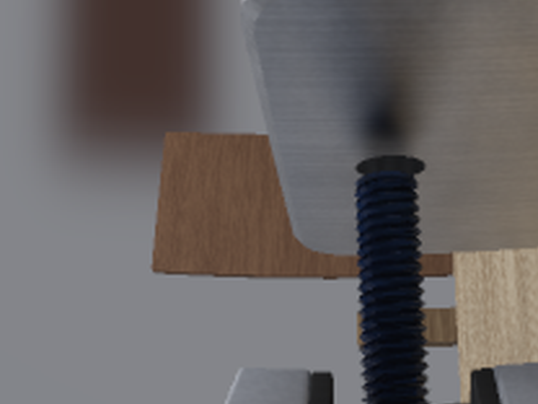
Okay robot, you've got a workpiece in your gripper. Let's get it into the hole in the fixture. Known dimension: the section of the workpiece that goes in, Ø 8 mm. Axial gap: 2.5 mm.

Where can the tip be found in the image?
[386, 181]
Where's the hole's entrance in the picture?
[390, 167]
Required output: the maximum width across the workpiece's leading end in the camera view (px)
62 px
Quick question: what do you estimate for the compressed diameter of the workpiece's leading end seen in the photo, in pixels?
21 px
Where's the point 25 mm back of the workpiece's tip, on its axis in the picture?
[395, 376]
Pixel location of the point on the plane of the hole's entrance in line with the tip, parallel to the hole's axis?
[385, 162]
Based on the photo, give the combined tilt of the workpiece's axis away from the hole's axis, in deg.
1°
